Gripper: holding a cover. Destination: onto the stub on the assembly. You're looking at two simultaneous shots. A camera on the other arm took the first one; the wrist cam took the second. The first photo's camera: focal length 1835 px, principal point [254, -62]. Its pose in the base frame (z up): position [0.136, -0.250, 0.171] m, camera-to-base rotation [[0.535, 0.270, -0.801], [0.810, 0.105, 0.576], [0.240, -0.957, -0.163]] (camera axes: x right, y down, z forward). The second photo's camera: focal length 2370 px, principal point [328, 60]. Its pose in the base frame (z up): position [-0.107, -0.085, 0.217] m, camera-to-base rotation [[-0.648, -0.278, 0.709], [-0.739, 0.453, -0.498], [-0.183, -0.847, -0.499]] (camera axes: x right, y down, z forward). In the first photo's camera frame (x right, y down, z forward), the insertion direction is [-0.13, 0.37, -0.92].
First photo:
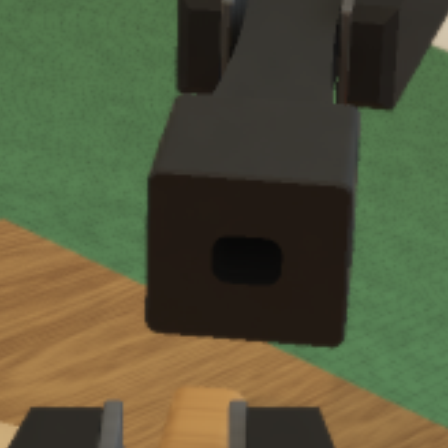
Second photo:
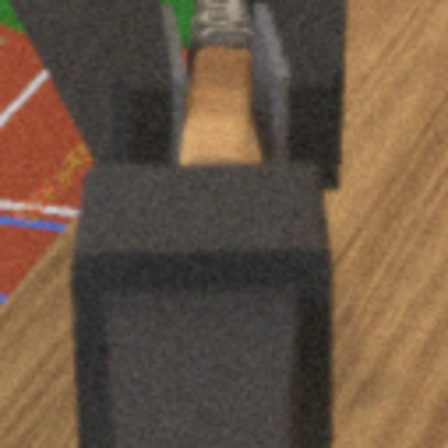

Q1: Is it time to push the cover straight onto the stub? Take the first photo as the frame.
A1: No. Tilt the cover's back end 3.0° toward the viewer, pivoting on its leading end. Roll it 2.5° clockwise, as seen from its back end. Then slide it straight on.
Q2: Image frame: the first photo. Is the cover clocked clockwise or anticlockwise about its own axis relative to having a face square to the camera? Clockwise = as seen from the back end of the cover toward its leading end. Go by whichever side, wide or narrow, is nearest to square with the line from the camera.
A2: Clockwise
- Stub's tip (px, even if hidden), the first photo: [210, 403]
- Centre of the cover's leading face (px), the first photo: [246, 260]
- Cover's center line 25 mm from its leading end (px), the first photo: [272, 135]
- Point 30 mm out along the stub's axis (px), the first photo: [261, 203]
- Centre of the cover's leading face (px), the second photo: [204, 262]
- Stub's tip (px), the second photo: [213, 170]
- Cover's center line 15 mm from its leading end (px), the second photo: [203, 352]
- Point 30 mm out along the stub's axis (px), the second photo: [198, 311]
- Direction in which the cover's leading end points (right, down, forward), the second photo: [-0.04, -0.33, 0.94]
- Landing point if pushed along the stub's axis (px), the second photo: [214, 171]
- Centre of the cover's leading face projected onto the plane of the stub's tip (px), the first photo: [210, 404]
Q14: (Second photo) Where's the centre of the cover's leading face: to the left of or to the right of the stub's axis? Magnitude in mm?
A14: 0.1 mm right
